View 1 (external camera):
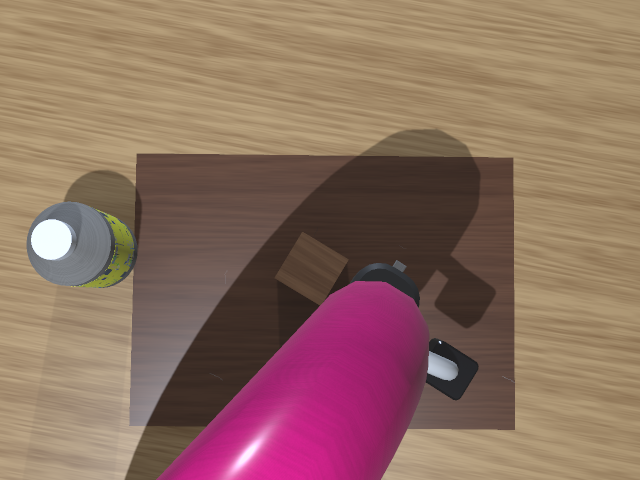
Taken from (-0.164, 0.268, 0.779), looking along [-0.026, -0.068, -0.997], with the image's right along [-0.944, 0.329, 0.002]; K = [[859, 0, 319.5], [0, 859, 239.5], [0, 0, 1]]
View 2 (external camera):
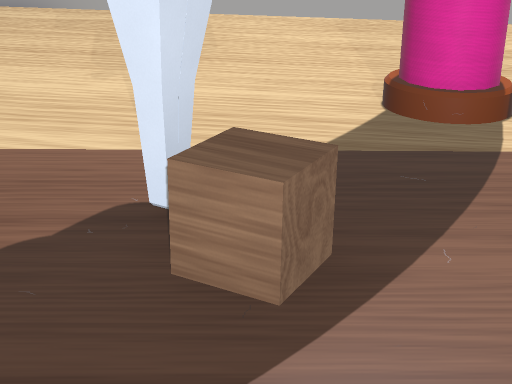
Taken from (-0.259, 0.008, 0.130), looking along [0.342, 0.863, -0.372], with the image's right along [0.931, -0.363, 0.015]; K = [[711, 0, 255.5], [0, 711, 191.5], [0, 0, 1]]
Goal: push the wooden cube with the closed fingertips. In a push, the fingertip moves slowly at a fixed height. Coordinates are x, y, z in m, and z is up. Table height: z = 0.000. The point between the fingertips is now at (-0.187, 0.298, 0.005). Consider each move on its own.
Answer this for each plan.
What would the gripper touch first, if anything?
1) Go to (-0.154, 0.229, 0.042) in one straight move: The wooden cube
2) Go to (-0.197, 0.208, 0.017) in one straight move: The wooden cube
